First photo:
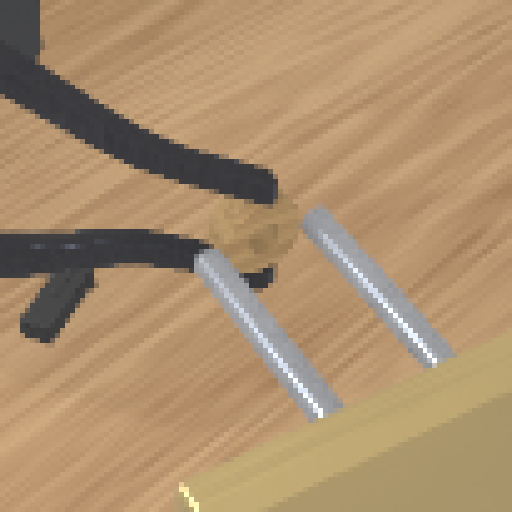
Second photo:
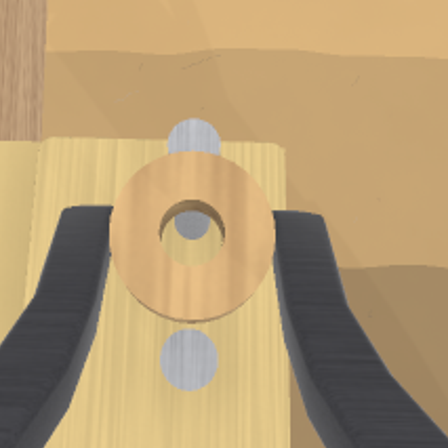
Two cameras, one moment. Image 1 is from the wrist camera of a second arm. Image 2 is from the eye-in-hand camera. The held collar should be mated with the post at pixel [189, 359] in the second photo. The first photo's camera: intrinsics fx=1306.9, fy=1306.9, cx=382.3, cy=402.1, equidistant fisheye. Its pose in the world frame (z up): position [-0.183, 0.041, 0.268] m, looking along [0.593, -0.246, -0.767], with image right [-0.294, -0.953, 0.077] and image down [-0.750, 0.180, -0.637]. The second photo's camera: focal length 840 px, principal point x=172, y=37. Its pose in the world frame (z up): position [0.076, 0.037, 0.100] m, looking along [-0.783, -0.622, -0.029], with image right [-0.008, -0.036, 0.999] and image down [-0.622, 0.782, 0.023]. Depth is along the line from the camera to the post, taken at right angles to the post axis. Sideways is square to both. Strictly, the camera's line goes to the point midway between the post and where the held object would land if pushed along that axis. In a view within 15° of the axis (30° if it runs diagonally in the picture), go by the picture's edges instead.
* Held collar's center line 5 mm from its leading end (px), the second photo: x=191, y=234
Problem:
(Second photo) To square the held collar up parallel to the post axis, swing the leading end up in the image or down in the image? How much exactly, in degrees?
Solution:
0 degrees
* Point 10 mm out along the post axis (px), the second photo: x=189, y=357
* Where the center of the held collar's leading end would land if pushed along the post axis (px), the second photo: x=191, y=242
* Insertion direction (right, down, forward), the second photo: [0.02, 0.37, 0.93]
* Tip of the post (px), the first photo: x=207, y=261
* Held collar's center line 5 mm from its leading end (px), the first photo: x=250, y=222
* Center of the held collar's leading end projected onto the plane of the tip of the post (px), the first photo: x=264, y=239
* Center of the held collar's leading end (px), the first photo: x=263, y=238
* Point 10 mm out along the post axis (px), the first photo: x=182, y=229
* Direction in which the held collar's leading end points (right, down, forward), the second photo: [0.02, 0.37, 0.93]
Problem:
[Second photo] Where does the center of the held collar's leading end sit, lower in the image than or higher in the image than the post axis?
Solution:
Higher
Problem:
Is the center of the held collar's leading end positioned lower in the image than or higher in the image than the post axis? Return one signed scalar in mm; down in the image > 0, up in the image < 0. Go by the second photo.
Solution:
-12
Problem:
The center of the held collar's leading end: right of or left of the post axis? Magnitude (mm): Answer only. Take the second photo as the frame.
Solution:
0 mm
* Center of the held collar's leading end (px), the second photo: x=191, y=241
